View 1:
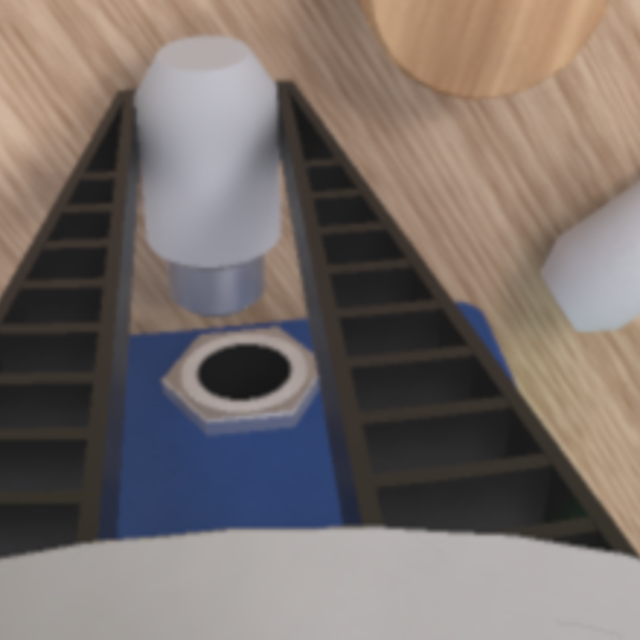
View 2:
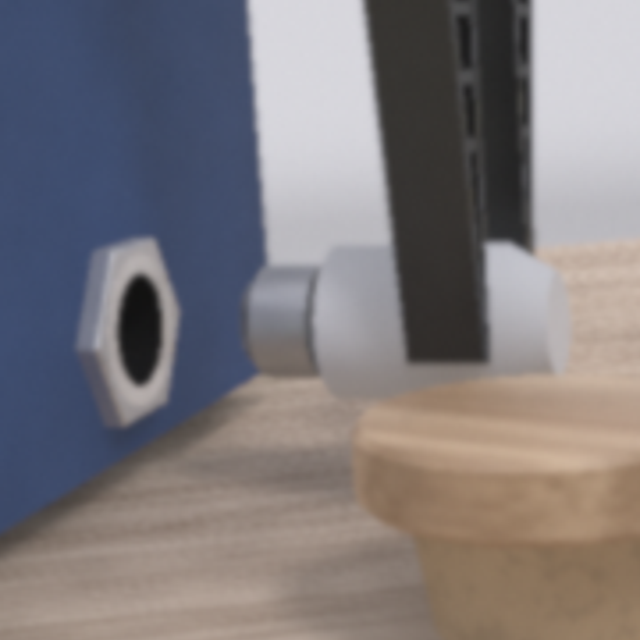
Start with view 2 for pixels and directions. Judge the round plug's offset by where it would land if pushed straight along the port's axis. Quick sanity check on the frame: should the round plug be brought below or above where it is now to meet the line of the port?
Below

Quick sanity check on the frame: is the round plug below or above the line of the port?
Above

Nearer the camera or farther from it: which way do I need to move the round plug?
Nearer the camera.
